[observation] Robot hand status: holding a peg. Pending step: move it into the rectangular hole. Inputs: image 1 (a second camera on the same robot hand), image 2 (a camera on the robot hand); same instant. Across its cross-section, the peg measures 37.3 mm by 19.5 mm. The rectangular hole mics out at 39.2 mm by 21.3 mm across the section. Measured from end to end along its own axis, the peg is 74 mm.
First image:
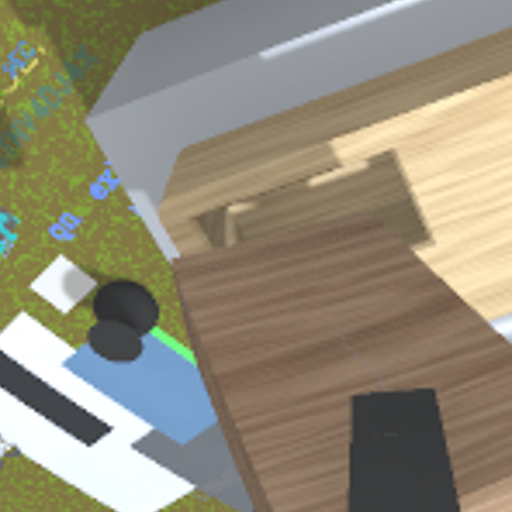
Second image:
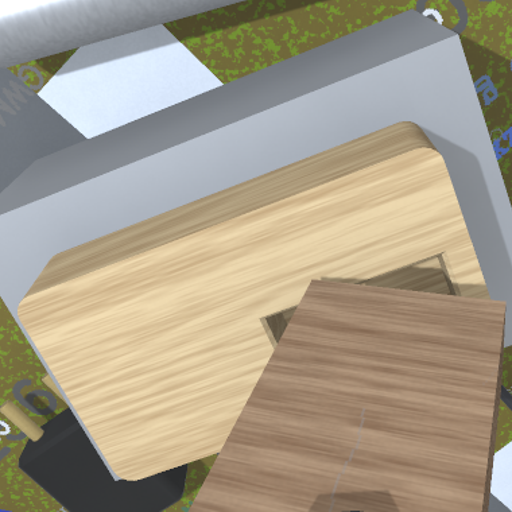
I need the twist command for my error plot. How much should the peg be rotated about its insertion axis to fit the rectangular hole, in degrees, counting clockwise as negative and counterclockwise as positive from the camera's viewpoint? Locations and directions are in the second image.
17°
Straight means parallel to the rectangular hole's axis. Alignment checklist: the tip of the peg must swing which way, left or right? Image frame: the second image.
left
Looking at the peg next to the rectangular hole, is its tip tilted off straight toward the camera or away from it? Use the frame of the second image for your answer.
Its tip is tilted off toward the camera.
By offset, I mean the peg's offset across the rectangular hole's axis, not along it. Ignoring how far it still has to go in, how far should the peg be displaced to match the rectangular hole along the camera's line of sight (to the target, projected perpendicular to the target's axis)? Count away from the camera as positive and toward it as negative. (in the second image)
+3.4 mm
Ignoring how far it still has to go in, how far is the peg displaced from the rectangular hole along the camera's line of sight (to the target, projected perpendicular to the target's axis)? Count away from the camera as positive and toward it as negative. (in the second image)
-3.4 mm
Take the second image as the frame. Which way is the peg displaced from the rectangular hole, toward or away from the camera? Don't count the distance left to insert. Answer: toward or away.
toward
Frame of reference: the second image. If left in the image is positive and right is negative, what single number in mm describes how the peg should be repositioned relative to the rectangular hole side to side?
+7.5 mm
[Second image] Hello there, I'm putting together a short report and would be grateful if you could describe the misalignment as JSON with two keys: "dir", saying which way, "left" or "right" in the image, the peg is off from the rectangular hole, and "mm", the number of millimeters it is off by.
{"dir": "right", "mm": 7.5}
